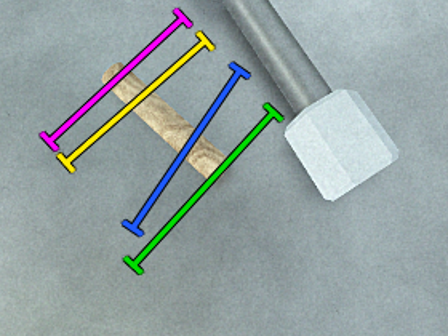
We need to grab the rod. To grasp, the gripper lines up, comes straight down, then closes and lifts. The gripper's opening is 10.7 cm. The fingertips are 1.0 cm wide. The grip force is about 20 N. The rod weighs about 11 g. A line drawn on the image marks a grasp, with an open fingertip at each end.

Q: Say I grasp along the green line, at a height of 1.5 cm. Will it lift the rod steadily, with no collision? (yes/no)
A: no
